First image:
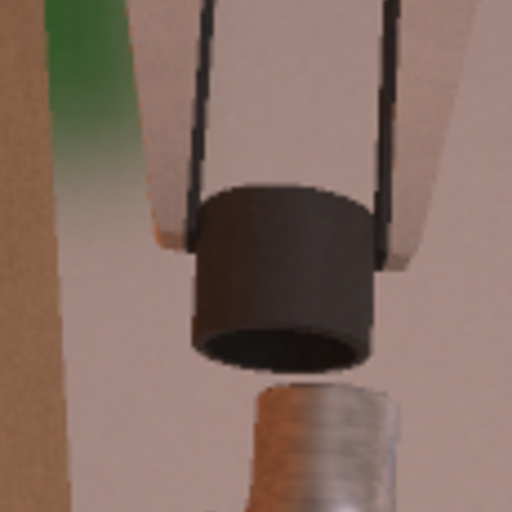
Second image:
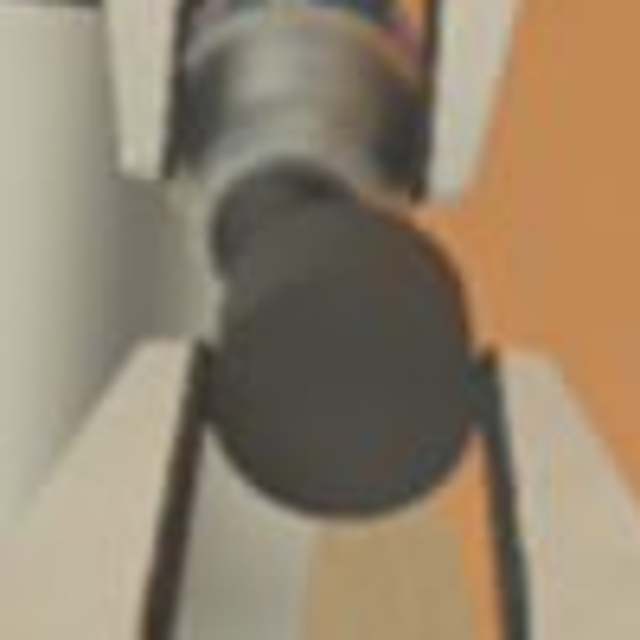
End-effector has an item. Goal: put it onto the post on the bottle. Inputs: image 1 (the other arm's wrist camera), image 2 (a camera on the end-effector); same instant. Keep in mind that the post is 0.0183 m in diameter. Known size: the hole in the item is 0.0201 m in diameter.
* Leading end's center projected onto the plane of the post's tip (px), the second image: [346, 291]

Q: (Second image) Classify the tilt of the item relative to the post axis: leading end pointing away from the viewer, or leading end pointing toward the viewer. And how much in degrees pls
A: 1° toward

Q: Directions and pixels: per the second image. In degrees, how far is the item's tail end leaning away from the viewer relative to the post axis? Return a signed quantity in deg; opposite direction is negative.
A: +1
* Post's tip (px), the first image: [328, 399]
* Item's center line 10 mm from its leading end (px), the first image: [285, 278]
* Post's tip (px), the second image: [284, 240]
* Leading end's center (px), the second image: [345, 319]
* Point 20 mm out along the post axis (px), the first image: [336, 250]
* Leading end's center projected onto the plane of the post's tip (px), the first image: [278, 404]
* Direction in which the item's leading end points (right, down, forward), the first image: [-0.03, 0.99, -0.14]
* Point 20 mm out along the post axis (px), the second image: [275, 318]
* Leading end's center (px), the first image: [282, 351]
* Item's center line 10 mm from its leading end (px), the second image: [345, 362]

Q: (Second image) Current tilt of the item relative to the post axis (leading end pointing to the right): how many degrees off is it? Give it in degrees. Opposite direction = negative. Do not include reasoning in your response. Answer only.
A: -1

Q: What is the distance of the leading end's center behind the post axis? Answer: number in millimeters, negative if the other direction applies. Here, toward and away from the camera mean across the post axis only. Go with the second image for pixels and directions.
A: +4.8

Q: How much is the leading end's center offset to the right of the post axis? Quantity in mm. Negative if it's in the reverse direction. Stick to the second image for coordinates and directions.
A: +6.3

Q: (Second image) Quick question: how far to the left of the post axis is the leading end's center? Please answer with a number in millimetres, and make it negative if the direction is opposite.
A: -6.3
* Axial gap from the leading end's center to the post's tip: 7.3 mm
